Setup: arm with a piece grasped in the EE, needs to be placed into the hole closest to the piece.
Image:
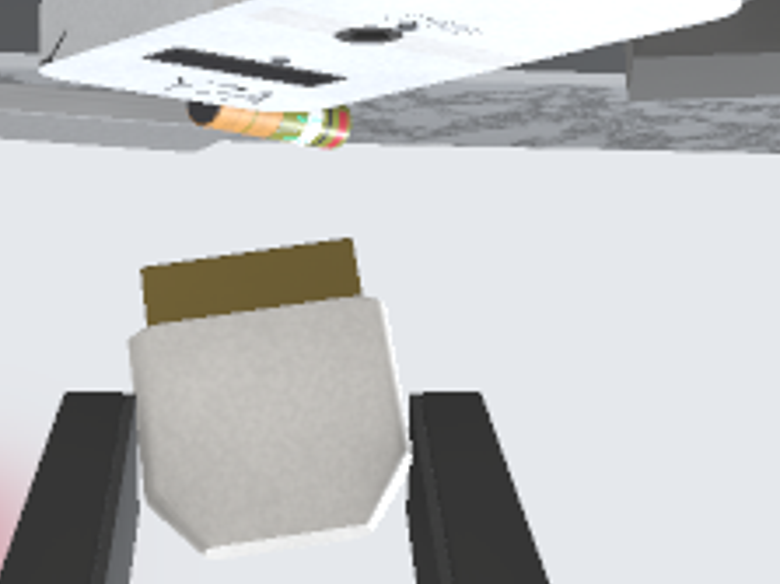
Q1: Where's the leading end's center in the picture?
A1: (247, 260)
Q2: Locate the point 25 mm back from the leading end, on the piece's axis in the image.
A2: (281, 495)
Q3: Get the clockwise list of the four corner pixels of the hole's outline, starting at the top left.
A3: (147, 57), (178, 48), (342, 77), (310, 85)
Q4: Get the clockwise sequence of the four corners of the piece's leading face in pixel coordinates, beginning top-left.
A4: (139, 266), (352, 236), (351, 254), (143, 283)
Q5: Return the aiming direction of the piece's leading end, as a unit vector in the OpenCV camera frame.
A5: [-0.14, -0.87, 0.46]
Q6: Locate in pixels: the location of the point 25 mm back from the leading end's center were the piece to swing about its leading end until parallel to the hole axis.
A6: (246, 504)
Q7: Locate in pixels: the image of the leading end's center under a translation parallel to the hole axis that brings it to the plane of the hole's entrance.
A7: (247, 67)
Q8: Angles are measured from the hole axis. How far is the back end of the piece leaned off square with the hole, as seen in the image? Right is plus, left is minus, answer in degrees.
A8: 8°
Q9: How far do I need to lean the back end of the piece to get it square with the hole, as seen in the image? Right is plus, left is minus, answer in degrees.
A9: -8°
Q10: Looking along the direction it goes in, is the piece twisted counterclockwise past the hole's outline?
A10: Yes.
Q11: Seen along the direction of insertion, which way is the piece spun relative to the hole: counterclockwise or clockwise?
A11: It's spun counterclockwise.
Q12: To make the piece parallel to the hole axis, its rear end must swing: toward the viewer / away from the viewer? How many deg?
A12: away, 15°
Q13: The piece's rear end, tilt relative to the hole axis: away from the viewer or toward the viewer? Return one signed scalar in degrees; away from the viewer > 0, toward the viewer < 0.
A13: -15
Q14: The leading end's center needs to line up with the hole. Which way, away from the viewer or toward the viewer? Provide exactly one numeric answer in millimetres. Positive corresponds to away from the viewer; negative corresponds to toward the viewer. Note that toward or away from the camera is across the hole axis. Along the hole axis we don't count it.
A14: 0.0
